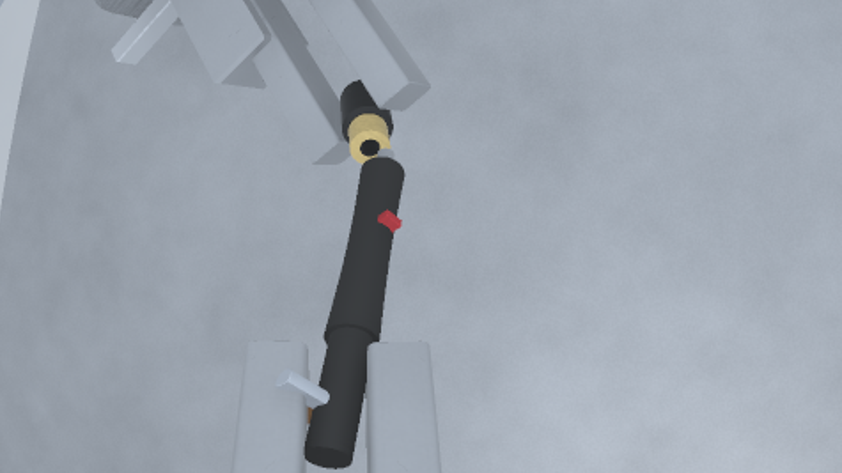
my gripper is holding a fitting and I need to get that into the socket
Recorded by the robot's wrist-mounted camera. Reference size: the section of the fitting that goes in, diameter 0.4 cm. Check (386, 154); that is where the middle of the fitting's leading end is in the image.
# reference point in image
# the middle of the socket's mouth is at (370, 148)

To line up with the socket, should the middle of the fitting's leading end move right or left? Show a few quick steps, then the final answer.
Leading end at (386, 154), socket at (370, 148)
Gap along the axis ≈ 2.9 mm
Pushed straight in, it lands at (384, 147)
Its miss has a component of 14.7 px right
Scale that way ≈ 4.34 px/mm
Offset = 14.7 / 4.34 = 3.4 mm
Answer: Left

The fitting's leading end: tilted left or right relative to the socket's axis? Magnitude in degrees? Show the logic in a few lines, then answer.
Leading end at (386, 154)
50 mm back along its center line: (353, 332)
If it were straight, that would be at (410, 313)
The difference has a component of 59.8 px left
At about 5.8 px/mm, that's 59.8 / 5.8 = 10.3 mm
Its back end leans asin(10.3 / 50) = 12° that way, so its leading end points right
Answer: Right, 12°

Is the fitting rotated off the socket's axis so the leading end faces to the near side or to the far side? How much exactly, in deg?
Near side, 5°

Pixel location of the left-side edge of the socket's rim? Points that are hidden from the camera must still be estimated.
(360, 149)

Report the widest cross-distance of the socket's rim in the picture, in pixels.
19 px

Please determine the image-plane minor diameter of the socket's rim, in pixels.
16 px

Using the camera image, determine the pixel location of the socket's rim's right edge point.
(379, 146)

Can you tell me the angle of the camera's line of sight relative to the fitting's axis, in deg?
40°

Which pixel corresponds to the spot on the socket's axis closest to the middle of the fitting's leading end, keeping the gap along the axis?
(371, 154)
